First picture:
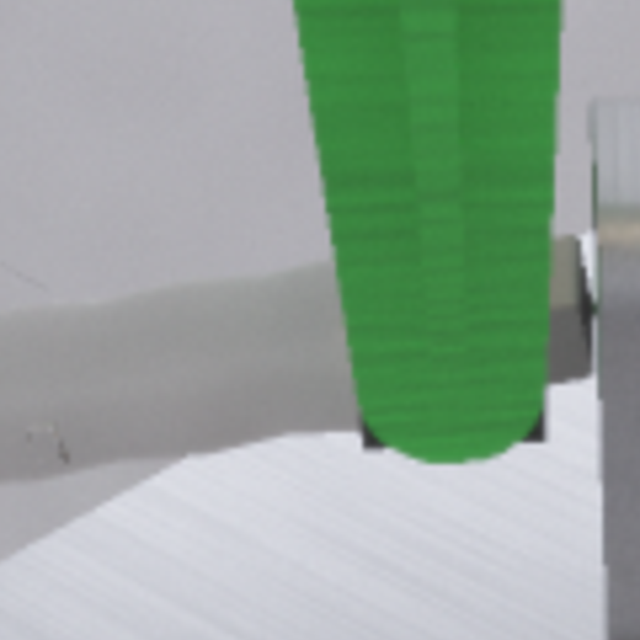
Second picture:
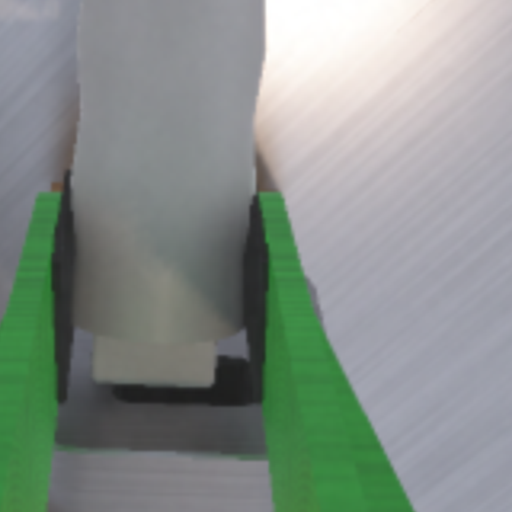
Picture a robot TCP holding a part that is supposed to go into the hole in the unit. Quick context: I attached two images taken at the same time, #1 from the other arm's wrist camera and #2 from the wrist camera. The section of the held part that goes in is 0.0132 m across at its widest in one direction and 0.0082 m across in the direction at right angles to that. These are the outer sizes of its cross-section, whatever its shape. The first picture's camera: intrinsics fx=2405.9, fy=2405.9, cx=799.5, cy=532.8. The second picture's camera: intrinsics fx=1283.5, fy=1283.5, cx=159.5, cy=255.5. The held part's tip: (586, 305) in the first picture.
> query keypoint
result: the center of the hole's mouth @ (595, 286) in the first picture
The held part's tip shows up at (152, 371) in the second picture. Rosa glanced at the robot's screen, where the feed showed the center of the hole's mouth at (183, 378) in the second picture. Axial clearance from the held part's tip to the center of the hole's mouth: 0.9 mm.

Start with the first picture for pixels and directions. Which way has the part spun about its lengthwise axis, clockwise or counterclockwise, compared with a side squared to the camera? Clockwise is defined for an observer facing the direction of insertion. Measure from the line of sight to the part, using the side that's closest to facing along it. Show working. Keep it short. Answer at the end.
Across its tip, its midline runs from (578, 268) to (594, 341)
Square to the camera, that would run from (579, 262) to (593, 347)
So it's rolled about 29° clockwise
So: clockwise
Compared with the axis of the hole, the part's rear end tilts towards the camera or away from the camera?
away
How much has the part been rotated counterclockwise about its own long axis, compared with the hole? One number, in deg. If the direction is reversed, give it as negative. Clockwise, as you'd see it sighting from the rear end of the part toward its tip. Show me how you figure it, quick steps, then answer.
Across its tip, its midline runs from (578, 268) to (594, 341)
Matched to the hole, that would run from (578, 268) to (594, 341)
So it's rolled about 0°
So: 0
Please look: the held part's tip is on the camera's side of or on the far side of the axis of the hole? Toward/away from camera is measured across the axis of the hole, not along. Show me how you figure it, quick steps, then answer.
The first picture: tip at (586, 305), hole at (595, 286)
The second picture: tip at (152, 371), hole at (183, 378)
Let g be the gap along the axis, d the offset away from the first picture's camera, and s the offset downward in the first picture
s ≈ 1.7 mm
In the first picture it looks 0.9 mm out along the axis: 1.0 g = 0.9
In the second picture it looks -3.5 mm across the axis (right is positive): 0.84 d - 0.54 s = -3.5
Solving: g = 0.9 mm, d = -3.1 mm
So: camera's side
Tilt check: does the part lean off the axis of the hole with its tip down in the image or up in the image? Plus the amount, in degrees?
8 degrees up
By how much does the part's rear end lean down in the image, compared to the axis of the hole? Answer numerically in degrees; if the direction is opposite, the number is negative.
8
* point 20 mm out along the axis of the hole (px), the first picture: (375, 291)
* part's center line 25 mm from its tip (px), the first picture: (315, 347)
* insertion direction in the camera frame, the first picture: [1.00, -0.03, 0.08]
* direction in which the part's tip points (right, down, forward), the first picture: [0.99, -0.15, -0.03]
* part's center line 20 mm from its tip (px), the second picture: (162, 195)
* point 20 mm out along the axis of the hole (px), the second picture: (193, 214)
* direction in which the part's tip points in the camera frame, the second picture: [-0.06, 0.95, 0.30]
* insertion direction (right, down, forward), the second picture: [-0.04, 0.89, 0.45]
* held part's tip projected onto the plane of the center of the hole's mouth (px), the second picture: (151, 377)
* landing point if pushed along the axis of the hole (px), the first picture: (595, 304)
